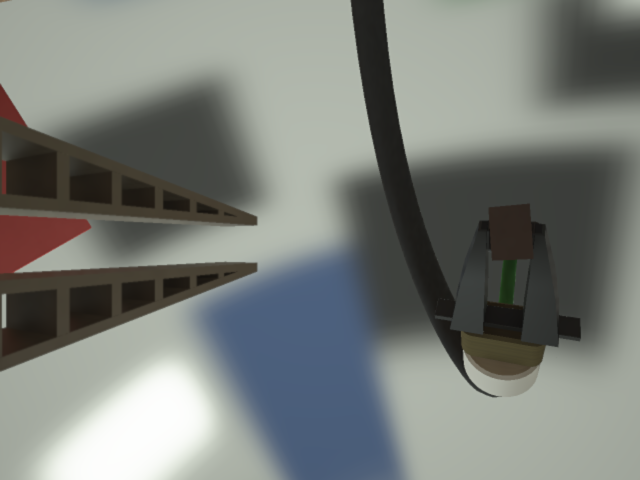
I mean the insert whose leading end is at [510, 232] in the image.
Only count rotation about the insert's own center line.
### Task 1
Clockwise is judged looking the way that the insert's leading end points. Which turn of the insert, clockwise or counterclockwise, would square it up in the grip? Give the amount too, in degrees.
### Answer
9 degrees counterclockwise

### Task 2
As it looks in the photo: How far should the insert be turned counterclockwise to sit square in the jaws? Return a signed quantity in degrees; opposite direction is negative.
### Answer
-9
